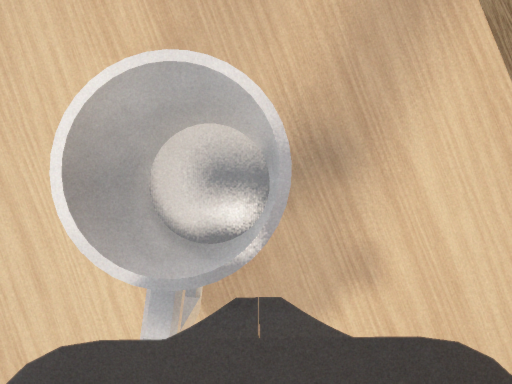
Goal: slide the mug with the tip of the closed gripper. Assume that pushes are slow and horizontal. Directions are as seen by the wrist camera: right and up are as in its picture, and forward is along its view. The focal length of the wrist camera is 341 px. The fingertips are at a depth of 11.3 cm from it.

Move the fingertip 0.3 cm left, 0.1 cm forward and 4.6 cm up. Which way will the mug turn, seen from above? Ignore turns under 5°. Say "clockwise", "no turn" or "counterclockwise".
counterclockwise
